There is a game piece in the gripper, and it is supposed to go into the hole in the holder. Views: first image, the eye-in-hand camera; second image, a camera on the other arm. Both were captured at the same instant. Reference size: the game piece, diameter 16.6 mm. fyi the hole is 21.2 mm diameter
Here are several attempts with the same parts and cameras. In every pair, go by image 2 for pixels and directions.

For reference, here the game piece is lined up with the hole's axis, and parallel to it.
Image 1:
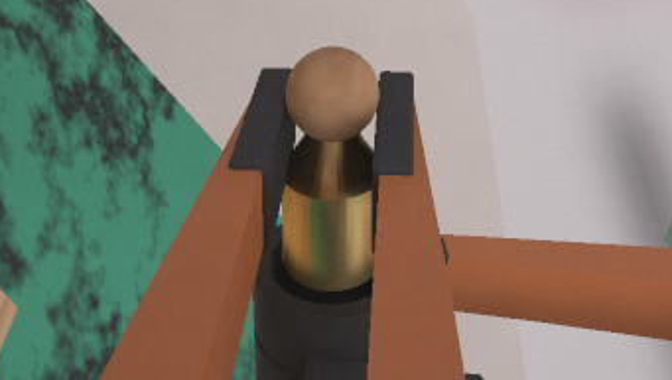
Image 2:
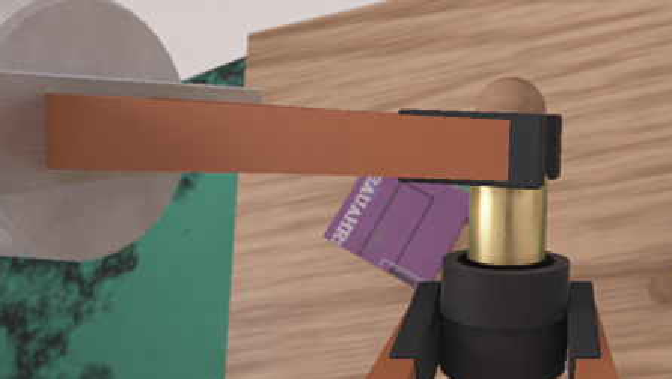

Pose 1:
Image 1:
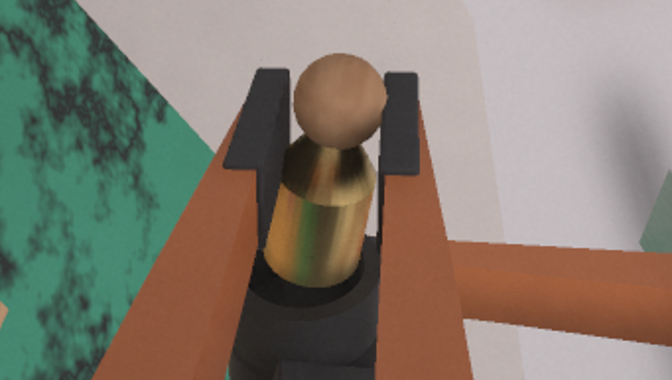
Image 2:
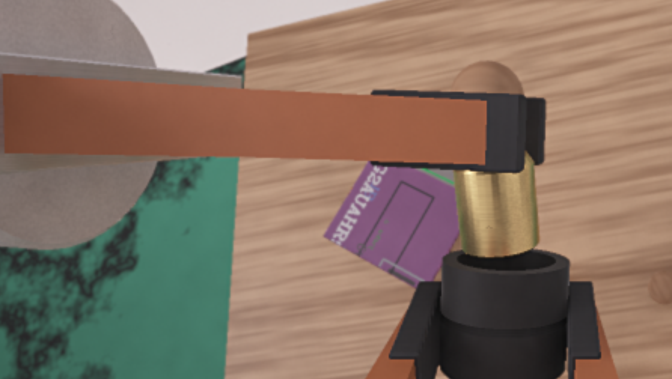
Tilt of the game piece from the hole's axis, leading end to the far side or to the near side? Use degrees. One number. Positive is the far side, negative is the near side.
+8.2
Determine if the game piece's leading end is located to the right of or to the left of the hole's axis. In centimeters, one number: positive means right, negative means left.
-0.13
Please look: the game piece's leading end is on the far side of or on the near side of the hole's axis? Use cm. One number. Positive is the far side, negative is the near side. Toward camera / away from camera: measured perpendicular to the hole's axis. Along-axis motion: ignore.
-0.12
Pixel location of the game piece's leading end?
(500, 244)
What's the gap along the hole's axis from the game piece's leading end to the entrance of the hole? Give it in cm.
0.33 cm

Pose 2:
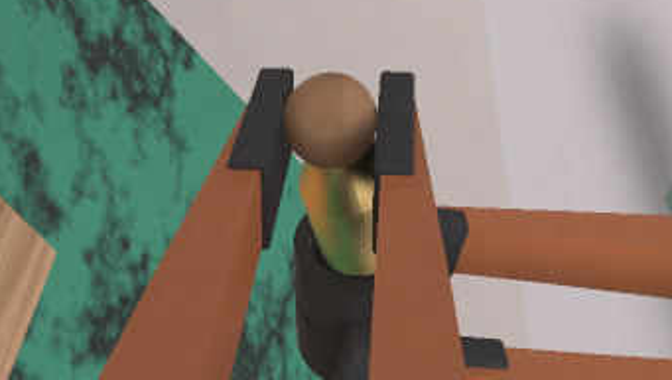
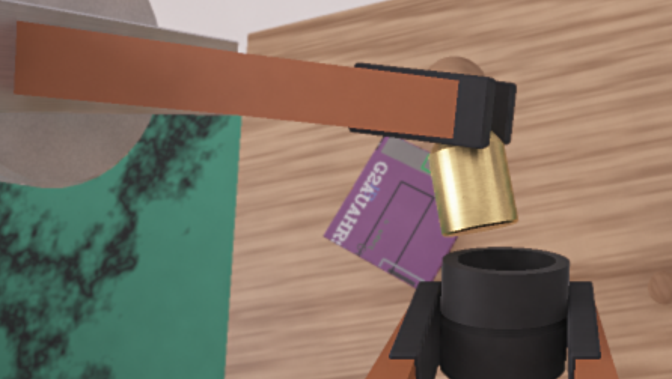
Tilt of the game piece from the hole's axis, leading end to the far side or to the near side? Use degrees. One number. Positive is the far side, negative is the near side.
-13.3
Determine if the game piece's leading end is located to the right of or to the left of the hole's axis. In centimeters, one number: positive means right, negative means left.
-0.56
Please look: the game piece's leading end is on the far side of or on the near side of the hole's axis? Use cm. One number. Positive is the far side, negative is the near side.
+0.14
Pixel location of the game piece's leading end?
(481, 229)
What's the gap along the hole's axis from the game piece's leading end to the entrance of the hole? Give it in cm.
0.60 cm

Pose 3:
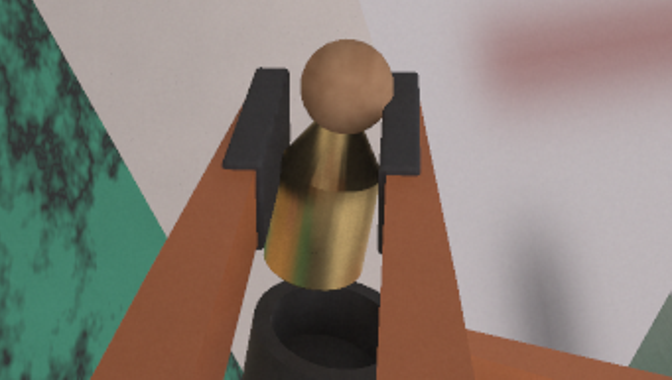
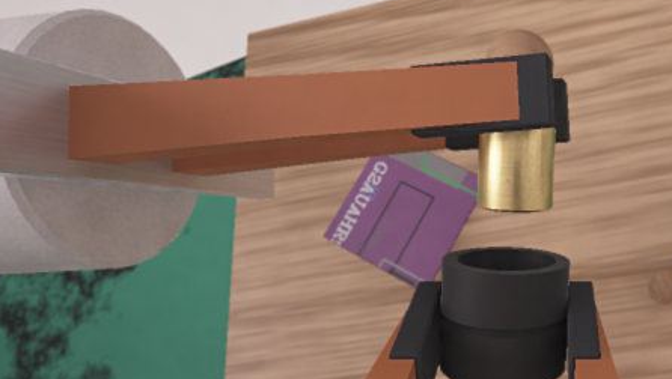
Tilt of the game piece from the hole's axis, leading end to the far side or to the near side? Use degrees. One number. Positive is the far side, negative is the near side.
0.0
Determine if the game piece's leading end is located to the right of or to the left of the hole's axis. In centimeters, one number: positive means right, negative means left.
+0.14
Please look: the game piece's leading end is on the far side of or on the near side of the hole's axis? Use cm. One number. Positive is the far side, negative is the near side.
+0.53
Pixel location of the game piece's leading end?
(514, 207)
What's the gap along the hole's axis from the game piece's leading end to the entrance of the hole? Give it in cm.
1.05 cm
